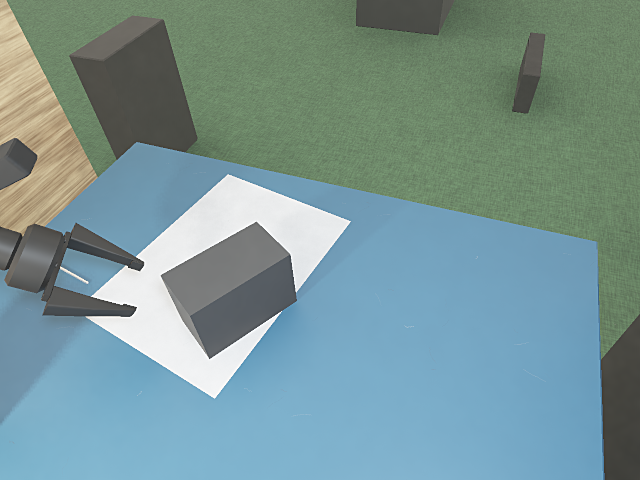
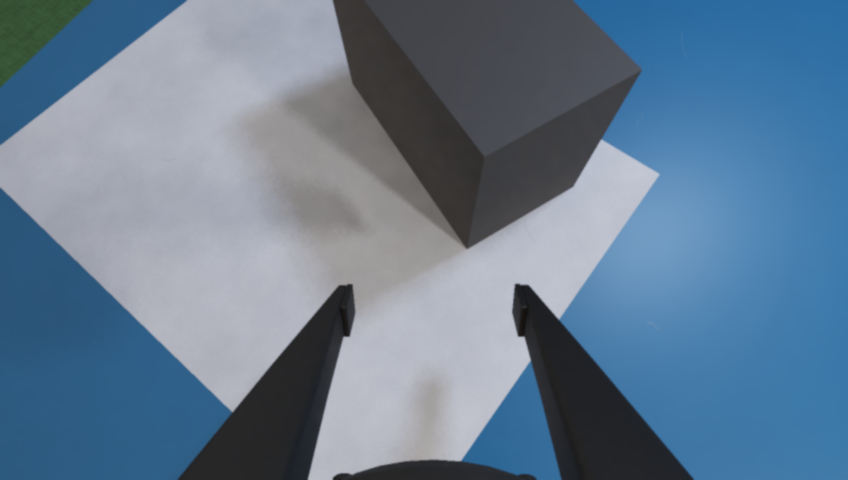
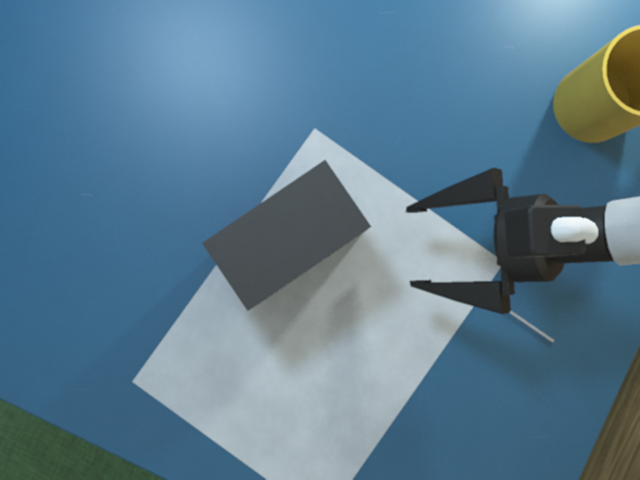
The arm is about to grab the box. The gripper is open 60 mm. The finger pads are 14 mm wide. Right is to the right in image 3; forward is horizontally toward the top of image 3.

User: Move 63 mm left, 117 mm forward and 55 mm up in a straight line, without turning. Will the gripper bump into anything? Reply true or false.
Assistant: false
